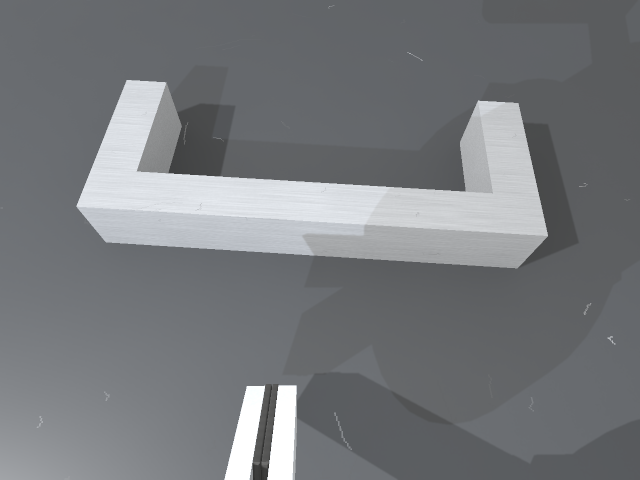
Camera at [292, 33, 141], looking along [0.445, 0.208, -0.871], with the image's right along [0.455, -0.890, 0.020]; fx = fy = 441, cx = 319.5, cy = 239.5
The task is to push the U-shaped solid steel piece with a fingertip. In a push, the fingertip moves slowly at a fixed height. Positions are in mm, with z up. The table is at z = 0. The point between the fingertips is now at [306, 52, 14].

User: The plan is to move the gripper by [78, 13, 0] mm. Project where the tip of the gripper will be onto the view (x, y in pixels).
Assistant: [350, 180]

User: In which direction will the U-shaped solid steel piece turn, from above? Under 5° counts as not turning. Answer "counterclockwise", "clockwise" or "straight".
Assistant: counterclockwise

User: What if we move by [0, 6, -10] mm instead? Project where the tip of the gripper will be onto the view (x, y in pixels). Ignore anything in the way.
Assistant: [257, 398]

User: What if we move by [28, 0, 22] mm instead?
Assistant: [320, 286]
